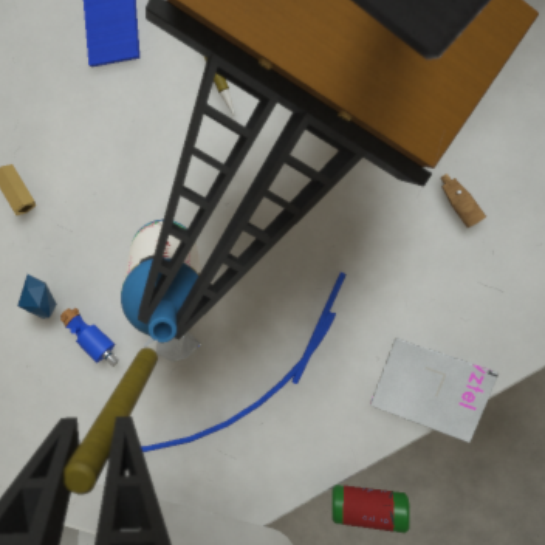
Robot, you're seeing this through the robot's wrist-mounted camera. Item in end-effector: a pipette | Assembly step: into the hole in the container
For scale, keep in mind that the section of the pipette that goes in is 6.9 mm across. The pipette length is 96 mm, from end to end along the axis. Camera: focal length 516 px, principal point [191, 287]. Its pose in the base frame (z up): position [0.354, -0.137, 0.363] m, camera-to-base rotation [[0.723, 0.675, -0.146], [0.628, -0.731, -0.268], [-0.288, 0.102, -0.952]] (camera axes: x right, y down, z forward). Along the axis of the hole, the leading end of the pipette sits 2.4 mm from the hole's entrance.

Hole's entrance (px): [162, 330]
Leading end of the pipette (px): [156, 341]
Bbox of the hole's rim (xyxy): [153, 322, 172, 339]
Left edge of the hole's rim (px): [153, 330]
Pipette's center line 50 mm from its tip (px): [126, 394]
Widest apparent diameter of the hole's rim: 19 px
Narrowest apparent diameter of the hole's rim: 17 px
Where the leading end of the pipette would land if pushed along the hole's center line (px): [156, 338]
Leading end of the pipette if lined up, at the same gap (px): [162, 333]
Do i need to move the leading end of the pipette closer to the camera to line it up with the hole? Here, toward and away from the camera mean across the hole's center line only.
Yes
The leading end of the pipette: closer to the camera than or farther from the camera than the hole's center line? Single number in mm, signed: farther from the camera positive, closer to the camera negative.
3.8
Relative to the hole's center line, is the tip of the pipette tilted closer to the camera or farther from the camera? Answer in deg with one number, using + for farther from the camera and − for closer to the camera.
9
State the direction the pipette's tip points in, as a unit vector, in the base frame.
[-0.21, -0.02, -0.98]
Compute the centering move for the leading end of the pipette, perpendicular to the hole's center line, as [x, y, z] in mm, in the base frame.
[-0.3, 4.4, 0.1]
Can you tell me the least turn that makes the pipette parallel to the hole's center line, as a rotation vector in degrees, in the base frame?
[1, 13, -1]
